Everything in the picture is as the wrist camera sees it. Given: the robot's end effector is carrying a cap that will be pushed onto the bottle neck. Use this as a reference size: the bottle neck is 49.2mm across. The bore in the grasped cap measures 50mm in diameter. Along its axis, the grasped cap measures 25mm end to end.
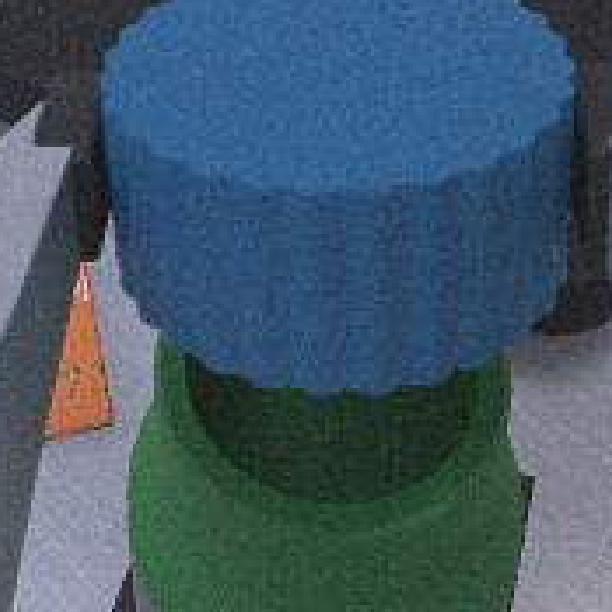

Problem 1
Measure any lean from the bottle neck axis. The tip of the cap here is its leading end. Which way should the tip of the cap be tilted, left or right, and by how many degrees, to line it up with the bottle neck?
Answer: Left, 4 degrees
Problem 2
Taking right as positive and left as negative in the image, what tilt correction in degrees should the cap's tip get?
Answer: -4°
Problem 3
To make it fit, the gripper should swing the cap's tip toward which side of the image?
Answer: Left
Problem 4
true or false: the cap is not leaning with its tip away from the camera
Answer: true
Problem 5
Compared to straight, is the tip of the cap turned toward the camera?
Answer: Yes
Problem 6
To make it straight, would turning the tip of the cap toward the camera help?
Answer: No
